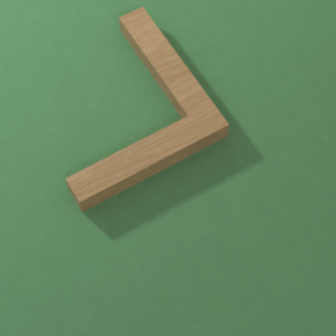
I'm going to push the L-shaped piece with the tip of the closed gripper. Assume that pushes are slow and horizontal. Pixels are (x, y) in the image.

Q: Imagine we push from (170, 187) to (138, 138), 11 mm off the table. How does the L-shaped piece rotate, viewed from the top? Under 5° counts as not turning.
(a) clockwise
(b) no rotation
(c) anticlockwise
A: a
